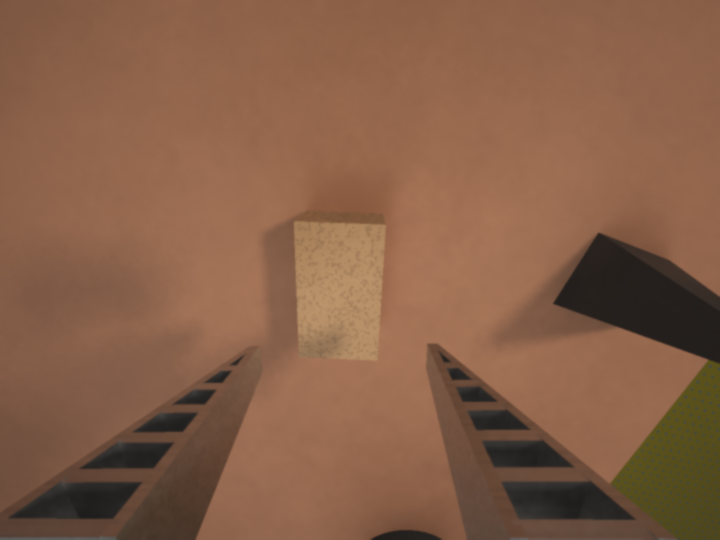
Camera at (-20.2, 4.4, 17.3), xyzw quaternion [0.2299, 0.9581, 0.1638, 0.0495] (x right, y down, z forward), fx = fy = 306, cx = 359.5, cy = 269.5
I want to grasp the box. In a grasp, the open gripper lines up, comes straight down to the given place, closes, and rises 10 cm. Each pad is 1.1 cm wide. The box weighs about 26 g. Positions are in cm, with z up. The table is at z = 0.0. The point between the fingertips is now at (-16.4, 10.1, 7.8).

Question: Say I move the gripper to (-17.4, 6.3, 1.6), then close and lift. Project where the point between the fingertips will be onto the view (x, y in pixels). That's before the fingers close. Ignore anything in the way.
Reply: (335, 221)

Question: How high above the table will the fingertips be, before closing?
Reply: 1.6 cm

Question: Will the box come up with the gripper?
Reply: Yes.

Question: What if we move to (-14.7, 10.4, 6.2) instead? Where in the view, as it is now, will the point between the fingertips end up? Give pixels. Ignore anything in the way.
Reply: (314, 354)

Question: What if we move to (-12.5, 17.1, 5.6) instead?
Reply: (344, 461)

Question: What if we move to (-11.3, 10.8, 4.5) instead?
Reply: (265, 367)

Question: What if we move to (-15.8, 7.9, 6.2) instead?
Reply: (308, 297)
